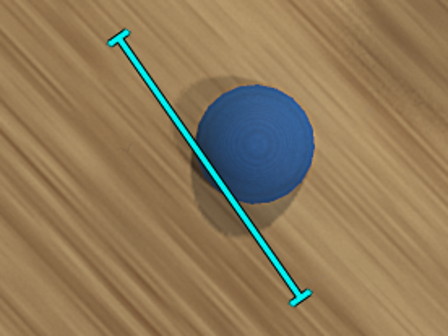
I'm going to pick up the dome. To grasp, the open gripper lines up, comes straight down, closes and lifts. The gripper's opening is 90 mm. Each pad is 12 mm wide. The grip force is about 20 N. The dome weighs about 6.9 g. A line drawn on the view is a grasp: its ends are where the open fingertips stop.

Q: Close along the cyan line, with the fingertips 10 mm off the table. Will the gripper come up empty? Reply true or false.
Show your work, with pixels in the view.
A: Open fingertips: (118, 37) and (300, 297)
Way in: clear.
The fingers overlap it by 6 mm from their tips.
They meet a corner or a slope.
That's too steep for friction to hold.
Answer: true
